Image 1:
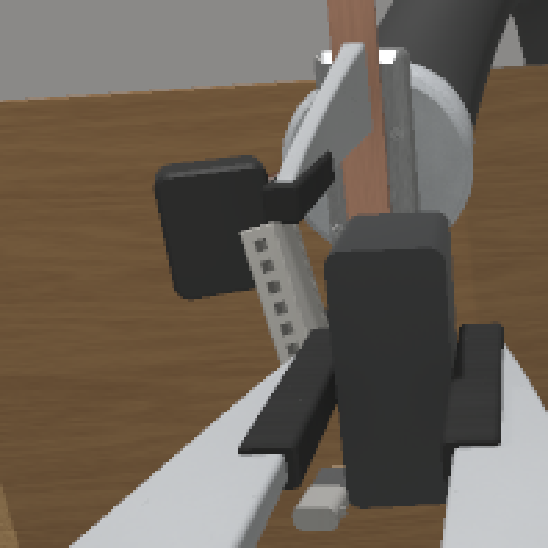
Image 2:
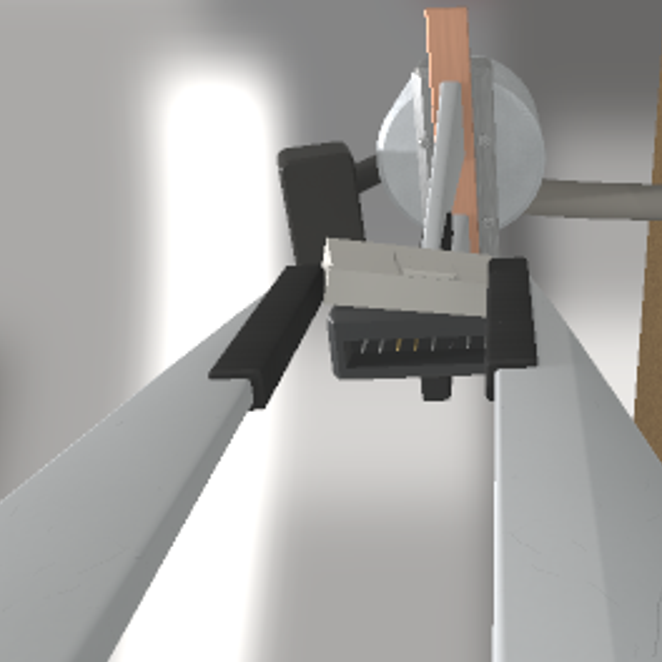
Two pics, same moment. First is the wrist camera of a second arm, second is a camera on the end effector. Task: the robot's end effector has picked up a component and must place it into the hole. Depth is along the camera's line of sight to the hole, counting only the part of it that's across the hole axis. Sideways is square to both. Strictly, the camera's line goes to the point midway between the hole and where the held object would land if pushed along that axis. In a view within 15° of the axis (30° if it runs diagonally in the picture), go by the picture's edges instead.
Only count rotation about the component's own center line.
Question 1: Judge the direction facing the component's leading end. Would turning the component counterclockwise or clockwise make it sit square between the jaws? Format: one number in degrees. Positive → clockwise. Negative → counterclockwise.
15
